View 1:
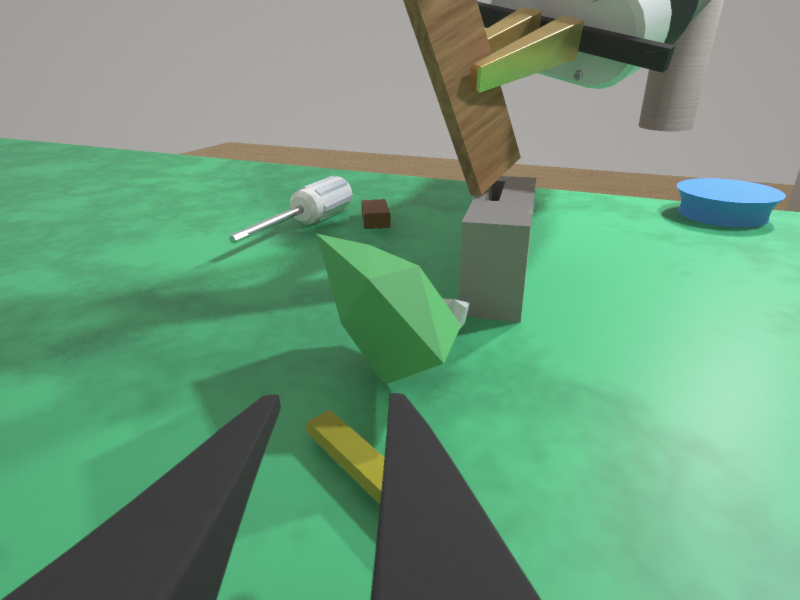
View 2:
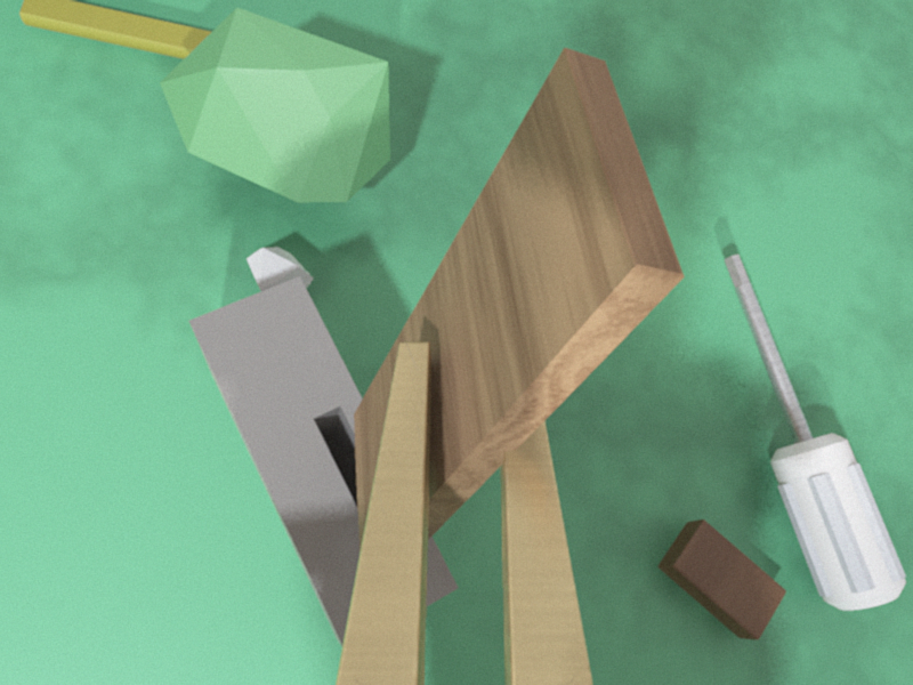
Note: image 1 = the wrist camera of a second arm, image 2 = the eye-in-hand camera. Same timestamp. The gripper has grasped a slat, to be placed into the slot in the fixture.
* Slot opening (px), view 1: x=495, y=190
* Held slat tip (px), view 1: x=496, y=176
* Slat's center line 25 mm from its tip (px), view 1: x=480, y=125
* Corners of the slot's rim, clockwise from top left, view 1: x=492, y=180, x=505, y=181, x=499, y=201, x=484, y=200
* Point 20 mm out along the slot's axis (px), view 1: x=498, y=146
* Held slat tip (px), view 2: x=371, y=491
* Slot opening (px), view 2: x=363, y=486
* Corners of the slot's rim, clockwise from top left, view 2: x=313, y=418, x=340, y=405, x=416, y=556, x=388, y=571
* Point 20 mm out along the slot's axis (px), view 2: x=371, y=473
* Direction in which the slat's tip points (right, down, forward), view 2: [-0.39, 0.55, 0.74]
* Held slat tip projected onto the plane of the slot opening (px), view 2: x=368, y=495
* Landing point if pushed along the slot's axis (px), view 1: x=495, y=188
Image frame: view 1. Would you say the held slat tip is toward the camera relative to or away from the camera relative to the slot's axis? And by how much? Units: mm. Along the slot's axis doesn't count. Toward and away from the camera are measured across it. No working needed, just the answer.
2.1 mm away
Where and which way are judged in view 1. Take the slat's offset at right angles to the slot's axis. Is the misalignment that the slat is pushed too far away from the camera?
Yes
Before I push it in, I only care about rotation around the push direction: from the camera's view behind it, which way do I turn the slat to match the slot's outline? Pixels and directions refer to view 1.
Counterclockwise
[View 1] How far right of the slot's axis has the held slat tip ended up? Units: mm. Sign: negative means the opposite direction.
0.0
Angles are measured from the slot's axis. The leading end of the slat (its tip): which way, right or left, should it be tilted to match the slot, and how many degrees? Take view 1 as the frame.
Left, 20°
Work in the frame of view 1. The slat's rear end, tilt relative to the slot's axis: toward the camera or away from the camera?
Toward
